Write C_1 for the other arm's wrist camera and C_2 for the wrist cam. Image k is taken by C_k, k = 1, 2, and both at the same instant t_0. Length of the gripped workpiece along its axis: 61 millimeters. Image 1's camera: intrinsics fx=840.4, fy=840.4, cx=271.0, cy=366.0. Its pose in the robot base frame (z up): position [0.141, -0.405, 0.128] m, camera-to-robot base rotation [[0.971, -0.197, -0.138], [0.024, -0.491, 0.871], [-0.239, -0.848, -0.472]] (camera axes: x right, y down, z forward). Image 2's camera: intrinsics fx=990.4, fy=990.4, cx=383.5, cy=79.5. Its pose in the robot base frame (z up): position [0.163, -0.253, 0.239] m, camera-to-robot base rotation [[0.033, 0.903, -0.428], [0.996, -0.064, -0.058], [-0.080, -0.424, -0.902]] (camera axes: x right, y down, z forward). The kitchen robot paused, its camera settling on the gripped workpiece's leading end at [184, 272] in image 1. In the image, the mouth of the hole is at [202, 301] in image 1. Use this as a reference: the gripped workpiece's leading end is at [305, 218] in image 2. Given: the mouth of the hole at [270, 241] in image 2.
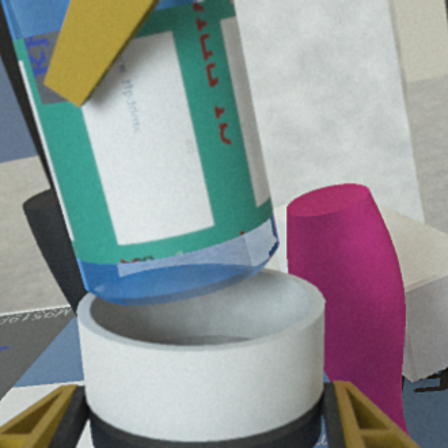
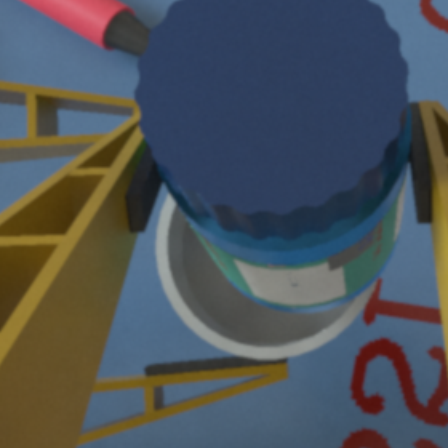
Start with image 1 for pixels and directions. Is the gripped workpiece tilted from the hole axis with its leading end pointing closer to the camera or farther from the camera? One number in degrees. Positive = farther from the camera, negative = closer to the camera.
-2
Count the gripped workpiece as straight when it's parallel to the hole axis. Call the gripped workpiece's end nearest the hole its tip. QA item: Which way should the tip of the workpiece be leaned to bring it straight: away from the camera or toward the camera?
The tip should be leaned 2° away from the camera.
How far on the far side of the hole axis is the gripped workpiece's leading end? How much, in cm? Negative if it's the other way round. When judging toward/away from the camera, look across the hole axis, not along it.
0.67
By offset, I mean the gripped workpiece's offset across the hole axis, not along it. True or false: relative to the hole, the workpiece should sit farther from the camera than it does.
False
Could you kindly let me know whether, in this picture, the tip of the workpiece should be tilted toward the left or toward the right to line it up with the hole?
The tip should be tilted toward the left.
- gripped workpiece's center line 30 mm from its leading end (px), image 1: [139, 84]
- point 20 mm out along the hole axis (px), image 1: [196, 175]
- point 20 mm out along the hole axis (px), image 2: [255, 234]
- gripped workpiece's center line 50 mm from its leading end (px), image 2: [280, 115]
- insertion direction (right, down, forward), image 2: [-0.01, 0.21, 0.98]
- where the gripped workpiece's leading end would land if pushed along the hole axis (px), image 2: [306, 219]
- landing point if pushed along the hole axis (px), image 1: [185, 288]
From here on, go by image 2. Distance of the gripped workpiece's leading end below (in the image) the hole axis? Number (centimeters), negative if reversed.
-0.37
